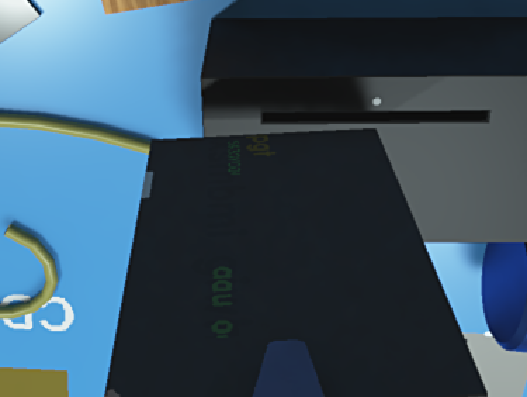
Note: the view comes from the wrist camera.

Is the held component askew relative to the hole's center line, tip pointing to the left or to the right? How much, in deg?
Left, 4°

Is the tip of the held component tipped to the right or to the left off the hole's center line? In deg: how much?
Left, 4°

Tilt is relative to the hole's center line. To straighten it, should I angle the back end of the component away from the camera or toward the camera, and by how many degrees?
Away from the camera, 3 degrees

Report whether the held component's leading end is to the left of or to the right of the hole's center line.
Left
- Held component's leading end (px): [264, 134]
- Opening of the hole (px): [375, 117]
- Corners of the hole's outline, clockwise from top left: [262, 113], [488, 111], [487, 121], [263, 122]
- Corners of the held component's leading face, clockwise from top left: [157, 138], [370, 127], [369, 131], [157, 142]
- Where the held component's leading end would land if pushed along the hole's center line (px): [264, 123]
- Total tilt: 5°
